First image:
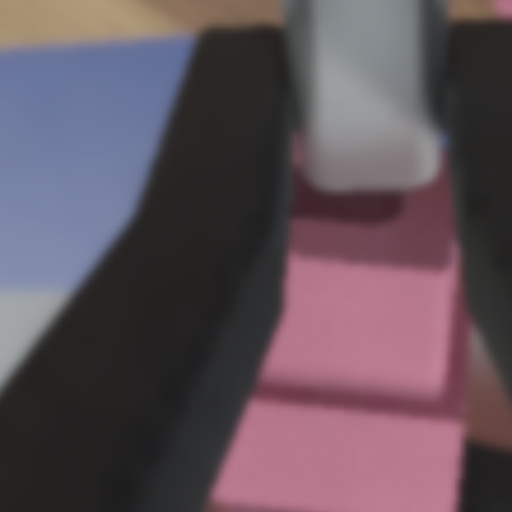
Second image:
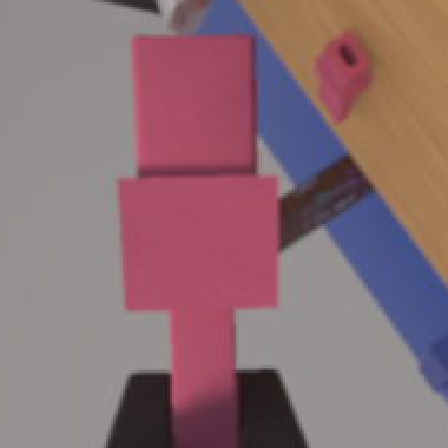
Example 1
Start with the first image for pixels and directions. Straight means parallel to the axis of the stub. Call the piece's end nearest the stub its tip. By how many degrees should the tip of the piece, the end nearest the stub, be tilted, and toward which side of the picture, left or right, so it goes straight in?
2° to the left

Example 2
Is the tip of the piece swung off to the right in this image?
Yes.

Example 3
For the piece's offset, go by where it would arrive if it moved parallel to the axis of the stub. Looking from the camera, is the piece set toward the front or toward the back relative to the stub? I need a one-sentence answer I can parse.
It is set toward the front.

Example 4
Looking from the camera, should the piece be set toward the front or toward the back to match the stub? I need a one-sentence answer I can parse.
It should be set toward the back.

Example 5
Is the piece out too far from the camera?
No

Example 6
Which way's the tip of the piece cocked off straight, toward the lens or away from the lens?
Away

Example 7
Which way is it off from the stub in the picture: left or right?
Left

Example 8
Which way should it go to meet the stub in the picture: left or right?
Right

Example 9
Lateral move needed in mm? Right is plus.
3.6 mm
